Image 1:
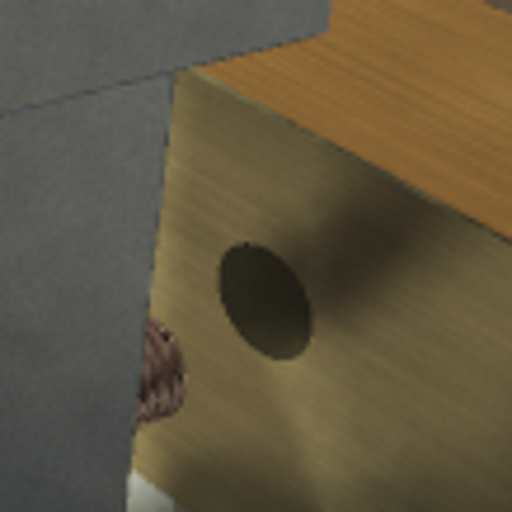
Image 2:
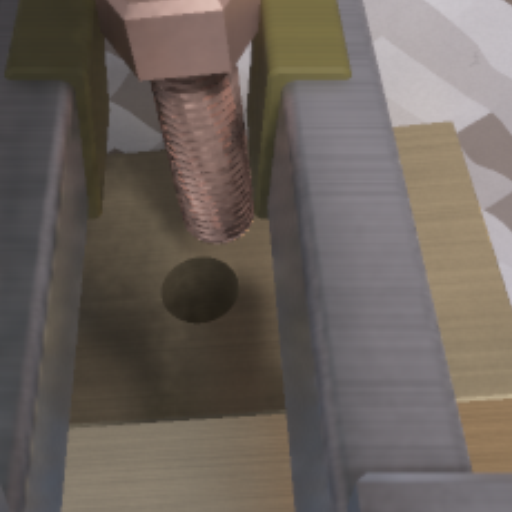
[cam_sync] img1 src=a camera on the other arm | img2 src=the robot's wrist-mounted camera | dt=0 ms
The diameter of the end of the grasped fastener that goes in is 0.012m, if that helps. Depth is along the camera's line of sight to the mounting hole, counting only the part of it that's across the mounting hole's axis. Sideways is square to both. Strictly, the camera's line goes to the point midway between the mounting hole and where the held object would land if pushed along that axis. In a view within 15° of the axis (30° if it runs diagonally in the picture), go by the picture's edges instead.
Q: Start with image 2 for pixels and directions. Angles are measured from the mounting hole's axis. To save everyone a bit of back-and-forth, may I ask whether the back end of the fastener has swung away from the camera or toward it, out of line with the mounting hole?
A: Toward
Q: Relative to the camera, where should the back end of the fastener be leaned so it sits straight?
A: Away from the camera
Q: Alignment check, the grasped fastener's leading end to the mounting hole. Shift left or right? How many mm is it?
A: Left, 5.5 mm
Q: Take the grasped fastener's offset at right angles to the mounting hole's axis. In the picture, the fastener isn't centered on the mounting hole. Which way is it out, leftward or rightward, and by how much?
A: Rightward, 5.5 mm
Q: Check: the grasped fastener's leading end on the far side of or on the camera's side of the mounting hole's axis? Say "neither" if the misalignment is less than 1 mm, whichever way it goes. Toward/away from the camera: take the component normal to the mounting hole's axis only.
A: Far side
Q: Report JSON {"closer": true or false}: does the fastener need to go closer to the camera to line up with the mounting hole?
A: {"closer": true}
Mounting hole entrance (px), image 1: (264, 301)
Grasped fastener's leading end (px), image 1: (148, 363)
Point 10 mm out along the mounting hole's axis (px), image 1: (199, 333)
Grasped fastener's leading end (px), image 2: (218, 214)
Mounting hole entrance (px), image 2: (200, 289)
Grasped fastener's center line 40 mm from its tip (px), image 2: (188, 47)
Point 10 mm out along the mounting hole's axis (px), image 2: (192, 253)
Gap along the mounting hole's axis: 12.2 mm
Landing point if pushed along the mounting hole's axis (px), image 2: (226, 259)
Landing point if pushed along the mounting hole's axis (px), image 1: (226, 324)
